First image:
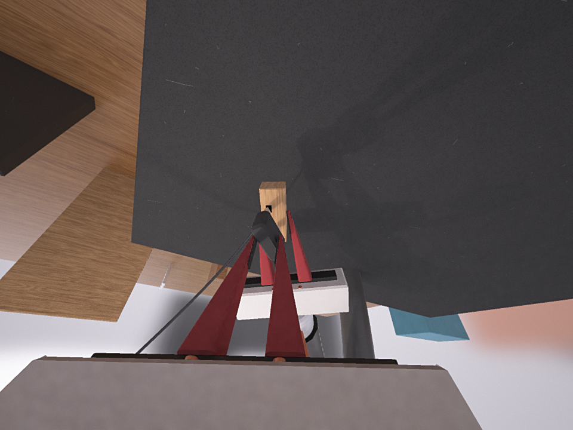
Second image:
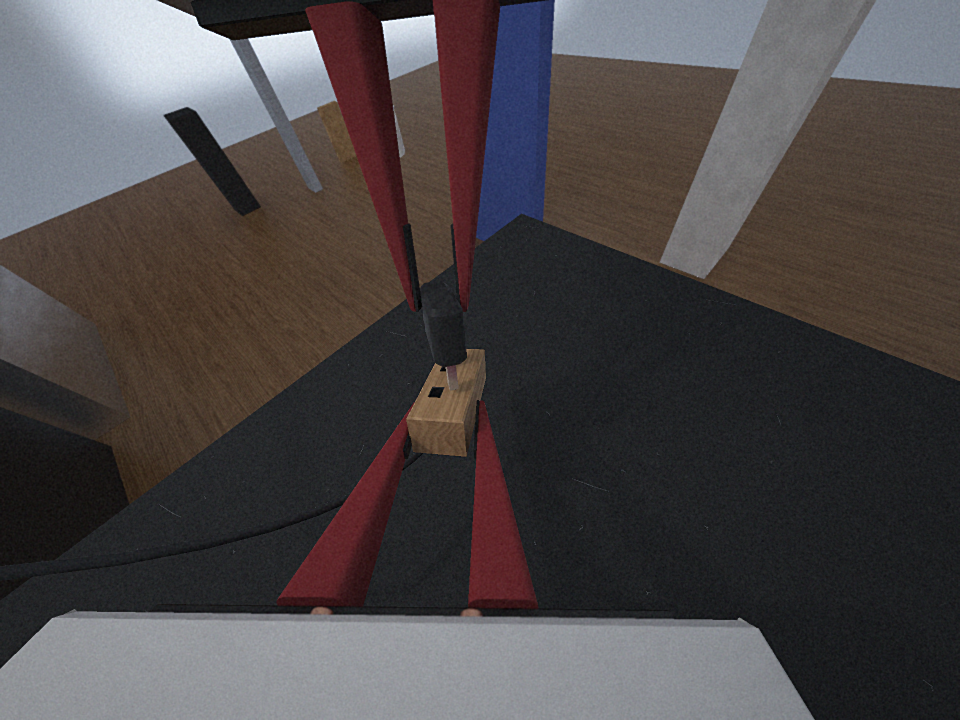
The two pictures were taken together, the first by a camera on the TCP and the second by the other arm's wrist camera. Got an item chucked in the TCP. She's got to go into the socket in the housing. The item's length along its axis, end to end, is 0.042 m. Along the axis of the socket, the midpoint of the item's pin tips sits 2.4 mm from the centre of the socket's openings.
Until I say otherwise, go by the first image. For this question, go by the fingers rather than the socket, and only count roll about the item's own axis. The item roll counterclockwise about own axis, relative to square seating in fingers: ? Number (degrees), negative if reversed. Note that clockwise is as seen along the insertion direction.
+24

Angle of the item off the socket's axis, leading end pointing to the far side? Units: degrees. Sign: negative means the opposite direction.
-1

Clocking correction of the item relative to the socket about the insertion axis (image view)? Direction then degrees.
CW 24 deg

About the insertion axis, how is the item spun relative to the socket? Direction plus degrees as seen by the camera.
CCW 24°

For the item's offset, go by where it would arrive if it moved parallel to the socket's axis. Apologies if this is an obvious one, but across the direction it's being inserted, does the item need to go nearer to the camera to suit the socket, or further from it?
further

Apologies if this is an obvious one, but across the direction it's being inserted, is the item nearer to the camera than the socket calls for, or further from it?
nearer

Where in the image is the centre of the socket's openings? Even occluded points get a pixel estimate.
(269, 218)

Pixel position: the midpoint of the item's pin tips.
(272, 218)

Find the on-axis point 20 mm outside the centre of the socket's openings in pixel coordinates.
(267, 228)

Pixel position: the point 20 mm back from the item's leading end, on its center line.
(270, 229)

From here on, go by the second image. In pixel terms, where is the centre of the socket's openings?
(442, 378)

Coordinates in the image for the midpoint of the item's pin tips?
(448, 374)

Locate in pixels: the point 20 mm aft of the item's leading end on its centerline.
(444, 338)

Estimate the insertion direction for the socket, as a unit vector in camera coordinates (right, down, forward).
[0.04, 0.86, 0.51]

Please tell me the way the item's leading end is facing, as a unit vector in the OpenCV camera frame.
[0.06, 0.85, 0.52]

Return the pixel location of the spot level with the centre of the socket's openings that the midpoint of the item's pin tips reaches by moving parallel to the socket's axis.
(449, 378)

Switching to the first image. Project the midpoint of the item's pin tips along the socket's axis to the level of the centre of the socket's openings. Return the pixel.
(272, 217)
